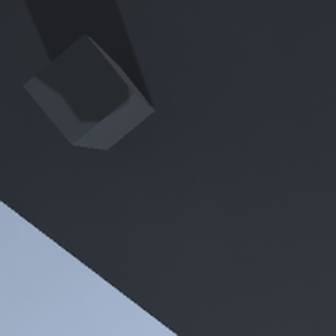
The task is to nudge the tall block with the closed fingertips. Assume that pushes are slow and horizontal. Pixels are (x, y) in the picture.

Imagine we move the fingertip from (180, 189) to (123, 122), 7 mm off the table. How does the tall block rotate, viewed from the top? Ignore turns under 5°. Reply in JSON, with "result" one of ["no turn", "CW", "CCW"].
{"result": "no turn"}
